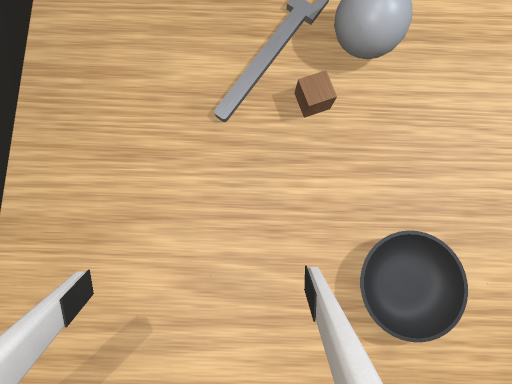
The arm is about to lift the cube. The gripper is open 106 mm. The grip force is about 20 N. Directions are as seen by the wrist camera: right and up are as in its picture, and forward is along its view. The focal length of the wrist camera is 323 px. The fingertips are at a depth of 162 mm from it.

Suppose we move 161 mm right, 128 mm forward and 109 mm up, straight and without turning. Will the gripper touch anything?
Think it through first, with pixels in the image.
Path of the gripper's tip: [198, 279] to [403, 119]
Height above the table: 117 mm to 10 mm
Nothing is in the way.
Answer: No
